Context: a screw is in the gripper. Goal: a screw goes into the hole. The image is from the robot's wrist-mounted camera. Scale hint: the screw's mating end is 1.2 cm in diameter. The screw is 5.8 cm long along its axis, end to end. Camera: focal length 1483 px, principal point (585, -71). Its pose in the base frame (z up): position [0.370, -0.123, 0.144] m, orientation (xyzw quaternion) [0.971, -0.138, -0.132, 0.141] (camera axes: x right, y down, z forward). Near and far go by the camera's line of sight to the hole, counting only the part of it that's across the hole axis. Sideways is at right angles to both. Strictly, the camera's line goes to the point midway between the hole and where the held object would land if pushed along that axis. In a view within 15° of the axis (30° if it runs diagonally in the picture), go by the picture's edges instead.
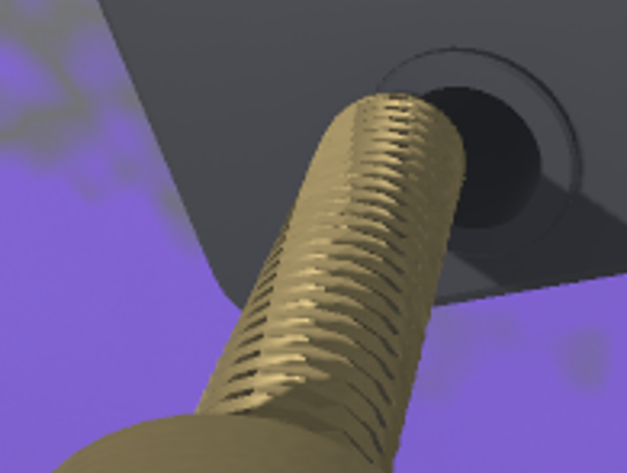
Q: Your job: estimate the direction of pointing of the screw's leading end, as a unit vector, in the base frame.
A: [-0.18, 0.04, -0.98]
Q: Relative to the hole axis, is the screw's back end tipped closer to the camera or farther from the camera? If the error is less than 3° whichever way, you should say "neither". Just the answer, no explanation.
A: Closer
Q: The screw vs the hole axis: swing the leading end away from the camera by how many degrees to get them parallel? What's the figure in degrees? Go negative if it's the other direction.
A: -6
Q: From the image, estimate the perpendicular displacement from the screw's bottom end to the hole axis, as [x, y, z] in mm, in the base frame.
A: [5.3, -1.9, 0.0]
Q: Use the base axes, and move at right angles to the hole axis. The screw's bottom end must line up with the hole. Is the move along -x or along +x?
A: +x
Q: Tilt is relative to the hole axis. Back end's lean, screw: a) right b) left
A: a
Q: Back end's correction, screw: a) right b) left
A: b
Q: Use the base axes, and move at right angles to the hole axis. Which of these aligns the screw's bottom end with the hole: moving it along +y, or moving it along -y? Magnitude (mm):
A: 1.9 mm -y
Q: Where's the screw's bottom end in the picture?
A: (395, 156)
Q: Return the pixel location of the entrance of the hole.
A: (465, 158)
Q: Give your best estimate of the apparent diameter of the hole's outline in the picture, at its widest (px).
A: 157
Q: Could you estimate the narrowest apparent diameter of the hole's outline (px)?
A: 134
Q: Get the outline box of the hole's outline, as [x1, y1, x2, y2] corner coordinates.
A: [390, 86, 541, 228]
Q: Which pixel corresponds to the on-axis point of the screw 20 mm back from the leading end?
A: (348, 287)
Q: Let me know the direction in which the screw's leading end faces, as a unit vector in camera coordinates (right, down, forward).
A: [0.04, -0.30, 0.95]
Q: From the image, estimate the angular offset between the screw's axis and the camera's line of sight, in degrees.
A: 28
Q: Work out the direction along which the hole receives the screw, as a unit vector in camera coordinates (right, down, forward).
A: [0.22, -0.31, 0.93]
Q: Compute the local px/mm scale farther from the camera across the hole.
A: 10.6
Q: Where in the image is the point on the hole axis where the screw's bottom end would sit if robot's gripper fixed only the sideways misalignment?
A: (461, 165)
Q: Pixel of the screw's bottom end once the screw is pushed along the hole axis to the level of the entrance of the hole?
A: (399, 149)
